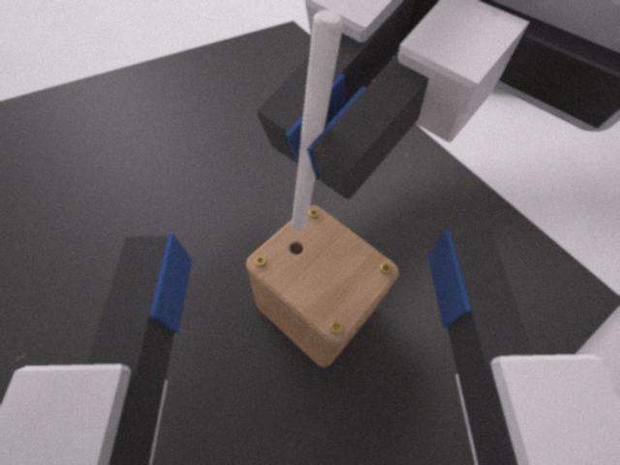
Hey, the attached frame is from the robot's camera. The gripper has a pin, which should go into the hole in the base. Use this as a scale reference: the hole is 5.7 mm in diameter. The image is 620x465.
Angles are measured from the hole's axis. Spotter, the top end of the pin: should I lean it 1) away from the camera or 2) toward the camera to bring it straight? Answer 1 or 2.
1
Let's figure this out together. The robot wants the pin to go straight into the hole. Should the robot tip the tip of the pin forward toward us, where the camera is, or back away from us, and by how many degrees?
Forward toward us, 2.3 degrees.
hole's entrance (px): (296, 248)
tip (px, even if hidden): (299, 225)
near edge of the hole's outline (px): (296, 254)
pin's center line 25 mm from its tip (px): (305, 183)
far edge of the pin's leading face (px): (299, 220)
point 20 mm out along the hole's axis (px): (297, 221)
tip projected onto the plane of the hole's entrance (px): (297, 246)
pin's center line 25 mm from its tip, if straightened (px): (301, 181)
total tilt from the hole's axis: 3.5 degrees
